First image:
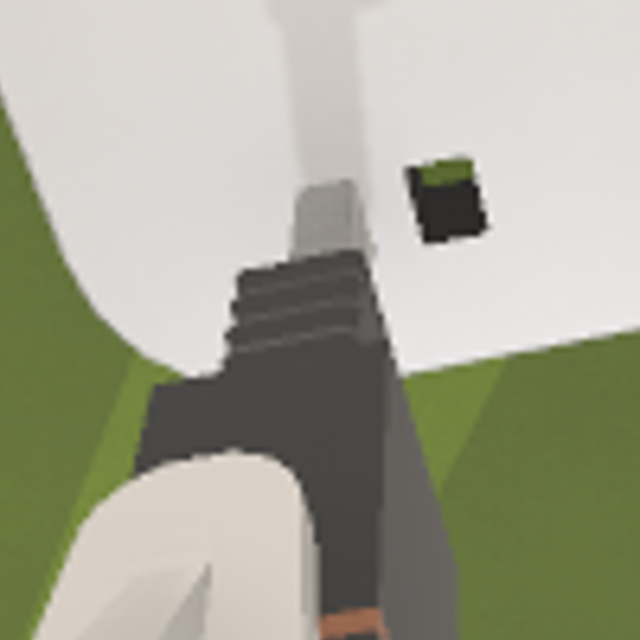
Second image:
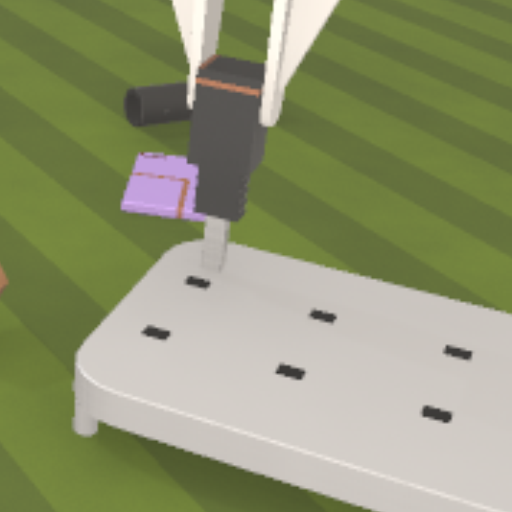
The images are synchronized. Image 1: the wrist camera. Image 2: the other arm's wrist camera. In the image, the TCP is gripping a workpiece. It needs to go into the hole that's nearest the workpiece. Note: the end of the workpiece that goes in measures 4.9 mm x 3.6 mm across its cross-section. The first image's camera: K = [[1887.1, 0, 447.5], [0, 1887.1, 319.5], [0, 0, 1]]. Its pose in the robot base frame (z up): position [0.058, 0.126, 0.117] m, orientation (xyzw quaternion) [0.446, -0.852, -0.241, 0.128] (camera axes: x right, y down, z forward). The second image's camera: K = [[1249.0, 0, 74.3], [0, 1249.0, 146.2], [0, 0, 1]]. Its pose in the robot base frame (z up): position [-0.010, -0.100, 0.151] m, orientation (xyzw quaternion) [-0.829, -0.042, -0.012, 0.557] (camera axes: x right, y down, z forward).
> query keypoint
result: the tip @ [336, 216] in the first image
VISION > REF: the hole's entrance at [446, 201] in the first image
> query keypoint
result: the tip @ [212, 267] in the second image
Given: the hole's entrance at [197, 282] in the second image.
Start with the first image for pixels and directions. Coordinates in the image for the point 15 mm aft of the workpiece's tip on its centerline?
[323, 348]
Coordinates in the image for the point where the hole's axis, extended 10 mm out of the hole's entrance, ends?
[447, 283]
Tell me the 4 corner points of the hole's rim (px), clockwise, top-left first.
[402, 168], [470, 154], [490, 233], [423, 246]
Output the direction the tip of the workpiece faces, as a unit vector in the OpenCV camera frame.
[0.00, -0.53, 0.85]
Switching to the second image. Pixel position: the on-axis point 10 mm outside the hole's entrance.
[202, 243]
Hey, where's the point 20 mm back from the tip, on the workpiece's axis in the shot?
[221, 190]
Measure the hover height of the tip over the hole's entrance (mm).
1.1
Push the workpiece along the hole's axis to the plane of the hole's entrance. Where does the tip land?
[211, 271]
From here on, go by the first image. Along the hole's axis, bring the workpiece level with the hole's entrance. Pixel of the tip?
[336, 207]
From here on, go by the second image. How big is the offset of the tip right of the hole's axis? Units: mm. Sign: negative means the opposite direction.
2.9
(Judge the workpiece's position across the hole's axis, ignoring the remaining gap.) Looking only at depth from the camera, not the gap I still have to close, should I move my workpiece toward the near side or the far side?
Toward the near side.
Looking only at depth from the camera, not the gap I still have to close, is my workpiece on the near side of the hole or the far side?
It's on the far side.
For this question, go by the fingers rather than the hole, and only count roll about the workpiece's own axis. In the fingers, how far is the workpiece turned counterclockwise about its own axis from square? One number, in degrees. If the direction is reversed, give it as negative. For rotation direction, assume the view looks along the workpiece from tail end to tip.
0
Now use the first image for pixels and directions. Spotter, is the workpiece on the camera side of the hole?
No
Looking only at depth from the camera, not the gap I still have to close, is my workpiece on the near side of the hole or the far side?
It's on the far side.
